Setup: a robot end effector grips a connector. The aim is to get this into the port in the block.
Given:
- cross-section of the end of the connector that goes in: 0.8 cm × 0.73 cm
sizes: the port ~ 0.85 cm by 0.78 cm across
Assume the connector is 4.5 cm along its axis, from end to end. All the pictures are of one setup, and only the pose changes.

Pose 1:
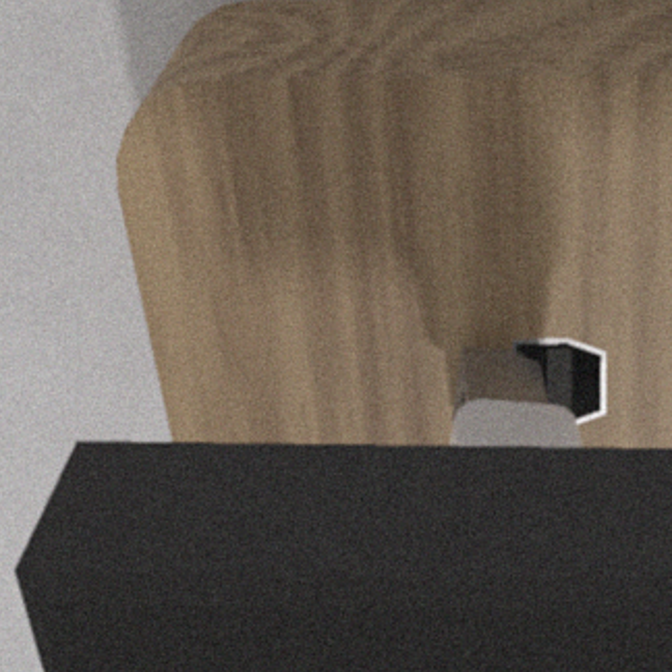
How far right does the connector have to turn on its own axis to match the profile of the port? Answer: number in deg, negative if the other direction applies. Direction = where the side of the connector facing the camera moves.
-10
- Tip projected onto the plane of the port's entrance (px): (496, 382)

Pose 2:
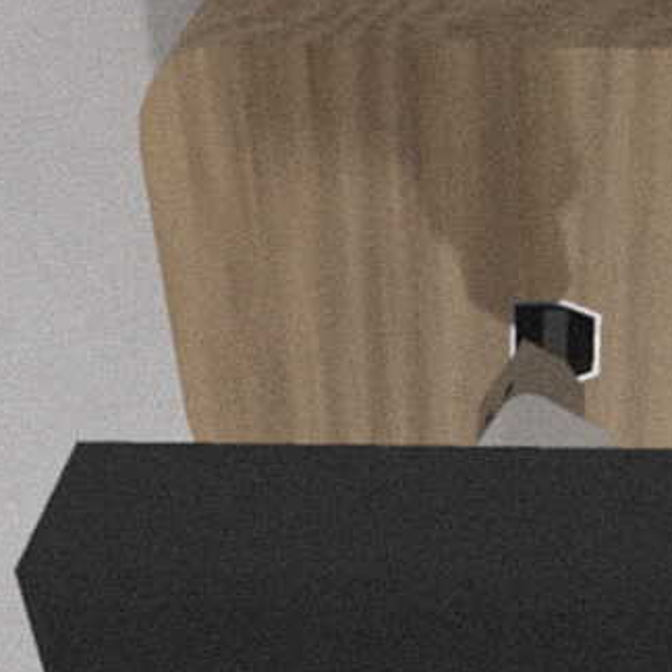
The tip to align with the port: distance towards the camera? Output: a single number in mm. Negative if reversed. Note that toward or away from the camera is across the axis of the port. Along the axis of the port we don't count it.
0
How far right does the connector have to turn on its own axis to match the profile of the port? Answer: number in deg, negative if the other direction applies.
-31
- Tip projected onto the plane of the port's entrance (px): (535, 345)

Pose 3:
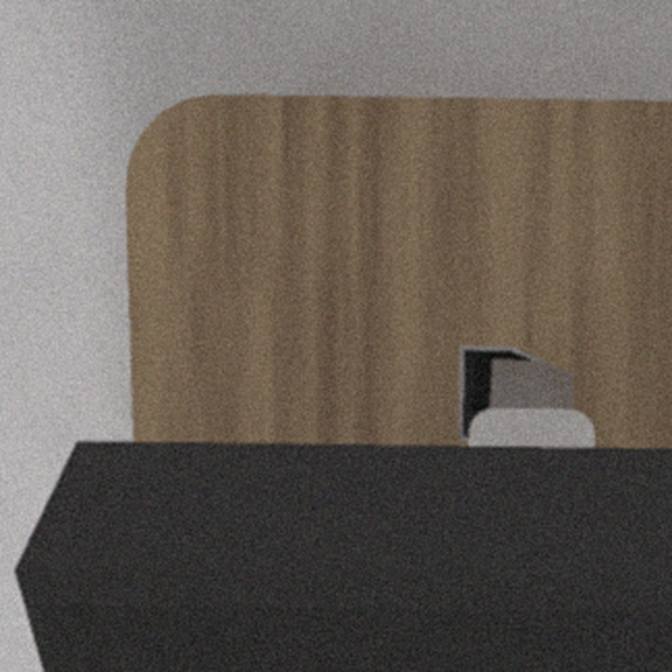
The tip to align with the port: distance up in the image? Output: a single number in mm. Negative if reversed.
0
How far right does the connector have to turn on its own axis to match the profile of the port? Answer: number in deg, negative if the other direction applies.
0
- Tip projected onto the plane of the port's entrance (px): (536, 396)
